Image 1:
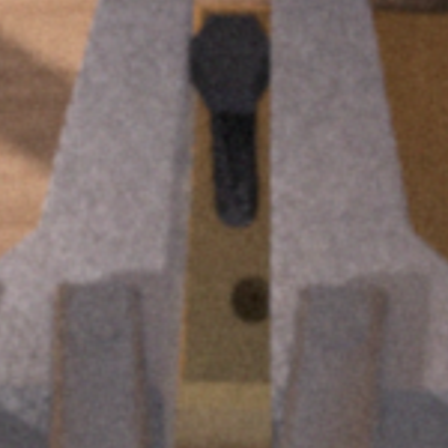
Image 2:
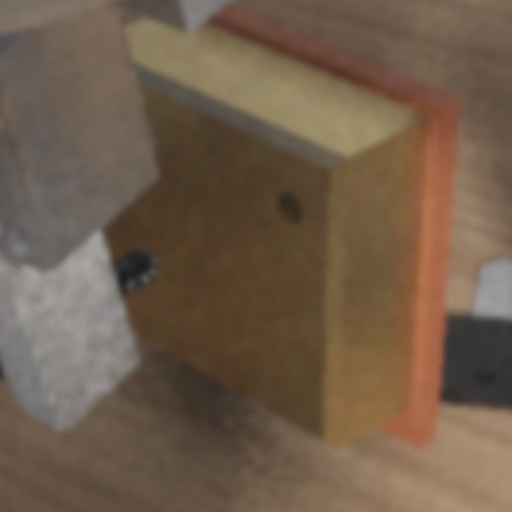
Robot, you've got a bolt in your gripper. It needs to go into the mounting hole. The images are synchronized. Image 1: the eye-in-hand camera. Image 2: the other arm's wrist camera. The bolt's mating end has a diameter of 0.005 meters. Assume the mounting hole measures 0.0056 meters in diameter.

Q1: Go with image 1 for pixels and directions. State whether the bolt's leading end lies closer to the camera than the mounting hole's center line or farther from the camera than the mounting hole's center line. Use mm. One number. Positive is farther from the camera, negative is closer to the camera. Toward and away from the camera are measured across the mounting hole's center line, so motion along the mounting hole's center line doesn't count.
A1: -4.6
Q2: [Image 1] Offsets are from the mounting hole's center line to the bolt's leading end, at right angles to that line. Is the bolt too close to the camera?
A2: Yes.
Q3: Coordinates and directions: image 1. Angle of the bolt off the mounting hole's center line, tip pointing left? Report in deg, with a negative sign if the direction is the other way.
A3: -2
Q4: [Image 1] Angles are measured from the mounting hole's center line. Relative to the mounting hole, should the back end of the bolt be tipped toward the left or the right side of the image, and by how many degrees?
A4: Toward the right side, 2 degrees
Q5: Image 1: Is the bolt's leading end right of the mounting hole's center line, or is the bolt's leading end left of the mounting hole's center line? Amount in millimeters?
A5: 2.3 mm left
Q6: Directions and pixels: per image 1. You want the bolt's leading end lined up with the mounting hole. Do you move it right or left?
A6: right
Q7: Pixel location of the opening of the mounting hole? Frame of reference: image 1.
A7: (252, 299)
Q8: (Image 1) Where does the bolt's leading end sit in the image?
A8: (236, 206)
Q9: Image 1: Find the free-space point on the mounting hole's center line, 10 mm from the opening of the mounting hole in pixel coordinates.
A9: (254, 259)
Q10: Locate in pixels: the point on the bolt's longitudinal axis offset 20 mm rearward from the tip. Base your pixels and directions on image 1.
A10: (232, 105)
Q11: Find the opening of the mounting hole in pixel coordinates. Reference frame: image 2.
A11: (289, 207)
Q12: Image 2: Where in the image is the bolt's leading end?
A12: (146, 263)
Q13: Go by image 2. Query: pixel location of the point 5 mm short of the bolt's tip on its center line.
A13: (120, 277)
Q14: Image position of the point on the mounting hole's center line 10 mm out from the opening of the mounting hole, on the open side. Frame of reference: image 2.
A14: (242, 231)
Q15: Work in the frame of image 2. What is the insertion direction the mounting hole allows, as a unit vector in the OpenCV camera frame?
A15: [0.74, -0.47, 0.48]
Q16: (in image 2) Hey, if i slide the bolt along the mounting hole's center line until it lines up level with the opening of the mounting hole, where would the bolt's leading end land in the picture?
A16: (301, 185)
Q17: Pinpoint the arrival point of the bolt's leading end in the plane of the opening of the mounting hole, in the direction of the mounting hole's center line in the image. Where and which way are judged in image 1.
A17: (232, 339)
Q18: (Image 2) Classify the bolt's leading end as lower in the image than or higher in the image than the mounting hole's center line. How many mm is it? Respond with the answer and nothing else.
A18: 2.1 mm higher
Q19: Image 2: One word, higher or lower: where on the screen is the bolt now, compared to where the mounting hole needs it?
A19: higher
